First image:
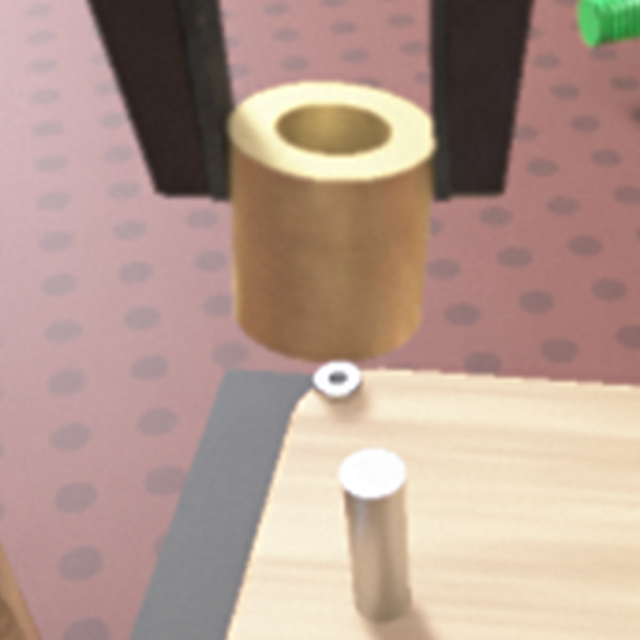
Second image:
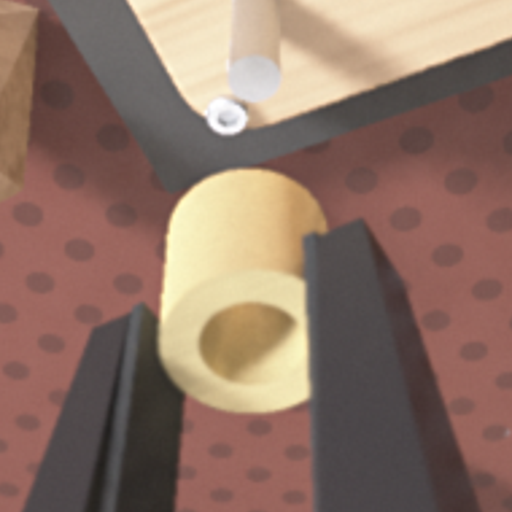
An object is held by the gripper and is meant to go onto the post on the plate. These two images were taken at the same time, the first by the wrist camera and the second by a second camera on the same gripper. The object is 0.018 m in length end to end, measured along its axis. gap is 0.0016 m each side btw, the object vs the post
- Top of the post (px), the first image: (372, 472)
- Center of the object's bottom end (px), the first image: (328, 310)
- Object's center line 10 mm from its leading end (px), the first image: (331, 213)
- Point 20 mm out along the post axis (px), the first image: (361, 325)
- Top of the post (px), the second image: (254, 79)
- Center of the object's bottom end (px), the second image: (247, 236)
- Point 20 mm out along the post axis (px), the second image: (251, 176)
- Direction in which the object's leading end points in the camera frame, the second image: [0.01, -0.53, 0.85]
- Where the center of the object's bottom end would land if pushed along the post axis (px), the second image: (251, 109)
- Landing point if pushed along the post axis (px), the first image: (346, 498)

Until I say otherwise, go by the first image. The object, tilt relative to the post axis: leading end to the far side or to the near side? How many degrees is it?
Near side, 5°

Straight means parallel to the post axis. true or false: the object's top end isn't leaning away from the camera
false

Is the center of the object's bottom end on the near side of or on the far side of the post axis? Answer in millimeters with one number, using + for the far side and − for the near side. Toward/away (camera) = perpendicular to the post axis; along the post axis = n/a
-3.4

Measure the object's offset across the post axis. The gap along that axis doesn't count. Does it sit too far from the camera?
No.

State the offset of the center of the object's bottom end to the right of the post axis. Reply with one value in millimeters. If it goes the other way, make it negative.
-3.0

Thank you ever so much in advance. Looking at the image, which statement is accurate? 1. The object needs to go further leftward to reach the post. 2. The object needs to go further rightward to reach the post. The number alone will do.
2

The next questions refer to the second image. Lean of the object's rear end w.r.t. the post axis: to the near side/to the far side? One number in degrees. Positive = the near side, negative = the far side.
7

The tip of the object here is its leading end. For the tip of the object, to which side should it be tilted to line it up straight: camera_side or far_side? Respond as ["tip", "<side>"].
["tip", "camera_side"]
